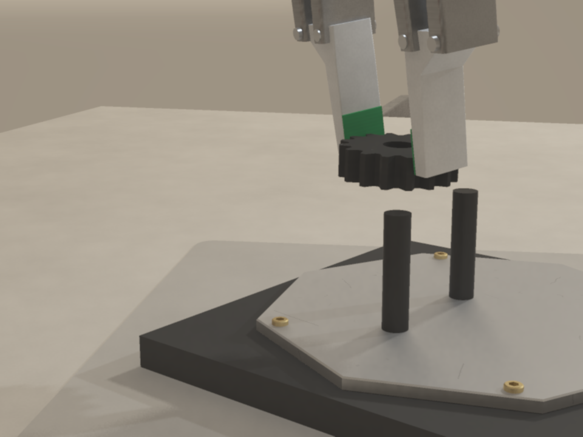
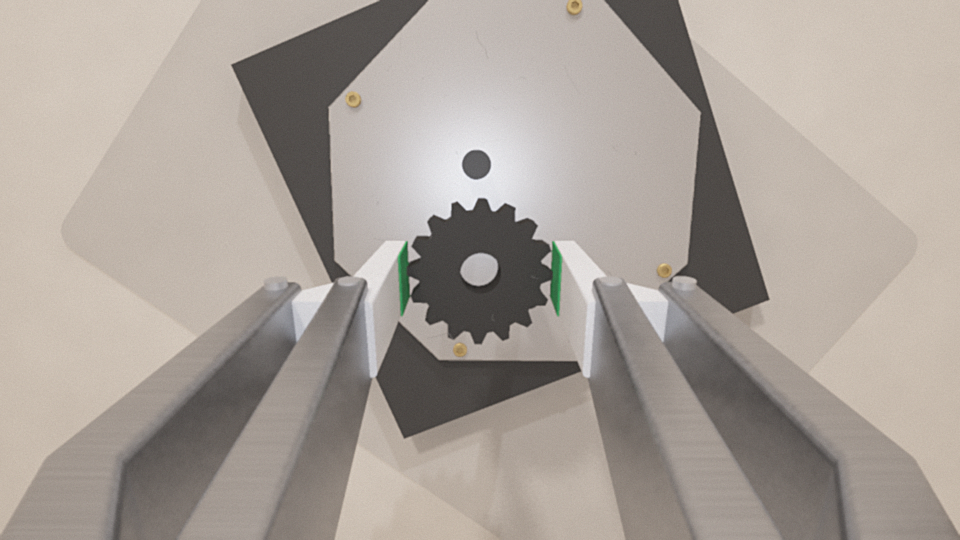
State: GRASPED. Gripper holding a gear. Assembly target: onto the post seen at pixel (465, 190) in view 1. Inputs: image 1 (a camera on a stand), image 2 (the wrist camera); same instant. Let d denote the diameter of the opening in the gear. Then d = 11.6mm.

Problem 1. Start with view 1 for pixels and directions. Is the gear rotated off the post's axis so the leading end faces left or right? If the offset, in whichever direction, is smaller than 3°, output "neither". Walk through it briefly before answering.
Leading end at (397, 176)
10 mm back along its center line: (399, 148)
If it were straight, that would be at (398, 148)
The difference has a component of 0.7 px right
At about 2.87 px/mm, that's 0.7 / 2.87 = 0.2 mm
Its upper end leans asin(0.2 / 10) = 1° that way, so its leading end points left
So: neither
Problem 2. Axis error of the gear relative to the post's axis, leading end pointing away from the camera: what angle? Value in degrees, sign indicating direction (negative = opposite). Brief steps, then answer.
If it were straight, the gear would be seen about 79° from end-on
It's seen about 77° from end-on
Its upper end leans 79 - 77 = 2° towards the camera, so its leading end points away from the camera
So: 2
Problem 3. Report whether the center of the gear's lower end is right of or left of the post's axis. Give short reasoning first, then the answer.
Leading end at (397, 176), post at (465, 190)
Gap along the axis ≈ 8.6 mm
Pushed straight on, it lands at (397, 200)
Its miss has a component of 67.9 px left
Scale that way ≈ 2.79 px/mm
Offset = 67.9 / 2.79 = 24.3 mm
So: left
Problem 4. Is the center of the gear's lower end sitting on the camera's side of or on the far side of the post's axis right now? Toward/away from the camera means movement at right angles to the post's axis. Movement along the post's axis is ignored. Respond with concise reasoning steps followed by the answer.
Leading end at (397, 176), post at (465, 190)
Gap along the axis ≈ 8.6 mm
Pushed straight on, it lands at (397, 200)
Its miss has a component of 11.3 px towards the camera
Scale that way ≈ 0.59 px/mm
Offset = 11.3 / 0.59 = 19.2 mm
So: camera's side
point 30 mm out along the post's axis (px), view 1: (468, 109)
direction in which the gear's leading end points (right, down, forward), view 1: [-0.02, 0.96, 0.28]
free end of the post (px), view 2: (476, 164)
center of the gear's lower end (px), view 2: (478, 266)
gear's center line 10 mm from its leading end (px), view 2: (480, 272)
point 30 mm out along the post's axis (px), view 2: (477, 160)
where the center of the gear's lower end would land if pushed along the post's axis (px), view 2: (478, 262)
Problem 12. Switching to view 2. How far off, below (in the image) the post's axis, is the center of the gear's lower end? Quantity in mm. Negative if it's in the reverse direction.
30.9
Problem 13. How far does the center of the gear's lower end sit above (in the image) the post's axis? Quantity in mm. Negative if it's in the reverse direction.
-30.9
